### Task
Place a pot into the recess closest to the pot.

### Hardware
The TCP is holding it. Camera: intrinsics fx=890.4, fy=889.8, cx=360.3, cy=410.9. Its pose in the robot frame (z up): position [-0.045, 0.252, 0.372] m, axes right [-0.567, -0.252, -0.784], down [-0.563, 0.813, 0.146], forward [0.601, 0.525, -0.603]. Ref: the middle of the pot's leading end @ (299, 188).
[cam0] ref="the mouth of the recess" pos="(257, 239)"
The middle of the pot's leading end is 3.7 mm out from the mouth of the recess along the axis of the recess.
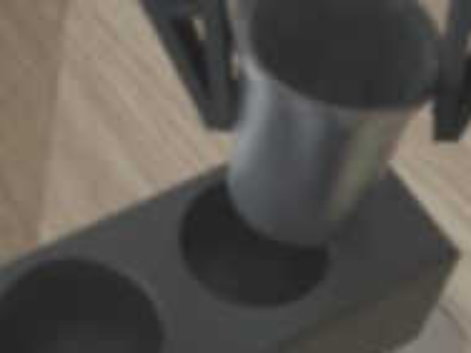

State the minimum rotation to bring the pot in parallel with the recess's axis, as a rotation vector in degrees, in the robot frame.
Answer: [-5, 1, -3]
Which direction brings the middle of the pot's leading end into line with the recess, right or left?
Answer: Left
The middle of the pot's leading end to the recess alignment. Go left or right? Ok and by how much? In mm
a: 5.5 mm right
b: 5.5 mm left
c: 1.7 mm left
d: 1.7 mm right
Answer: b
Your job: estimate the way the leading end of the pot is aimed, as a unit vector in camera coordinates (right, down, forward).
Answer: [-0.24, 0.44, 0.86]
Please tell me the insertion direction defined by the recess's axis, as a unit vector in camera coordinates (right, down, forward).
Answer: [-0.18, 0.37, 0.91]
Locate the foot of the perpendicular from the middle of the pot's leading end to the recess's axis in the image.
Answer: (258, 226)
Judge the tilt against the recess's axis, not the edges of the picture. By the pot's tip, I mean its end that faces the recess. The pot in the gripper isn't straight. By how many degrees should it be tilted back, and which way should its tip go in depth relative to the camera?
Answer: 5°, tip away from the camera
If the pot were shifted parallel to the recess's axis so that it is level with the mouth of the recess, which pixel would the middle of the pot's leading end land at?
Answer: (296, 202)
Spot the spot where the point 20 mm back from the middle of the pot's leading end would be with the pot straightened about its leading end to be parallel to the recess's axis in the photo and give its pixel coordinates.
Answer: (315, 105)
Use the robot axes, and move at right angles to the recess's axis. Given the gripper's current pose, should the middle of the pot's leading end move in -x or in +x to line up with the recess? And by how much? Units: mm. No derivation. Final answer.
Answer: 3.0 mm -x
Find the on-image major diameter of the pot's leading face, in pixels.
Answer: 142
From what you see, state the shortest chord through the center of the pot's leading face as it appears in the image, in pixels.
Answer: 107
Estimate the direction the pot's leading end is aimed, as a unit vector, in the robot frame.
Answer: [0.40, 0.87, -0.27]
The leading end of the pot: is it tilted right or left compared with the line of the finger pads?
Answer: Left
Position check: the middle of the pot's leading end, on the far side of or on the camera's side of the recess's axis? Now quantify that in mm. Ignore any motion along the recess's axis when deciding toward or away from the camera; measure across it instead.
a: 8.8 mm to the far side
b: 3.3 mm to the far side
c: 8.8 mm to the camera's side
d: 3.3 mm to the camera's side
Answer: a
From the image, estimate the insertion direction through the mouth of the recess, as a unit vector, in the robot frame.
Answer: [0.44, 0.83, -0.35]
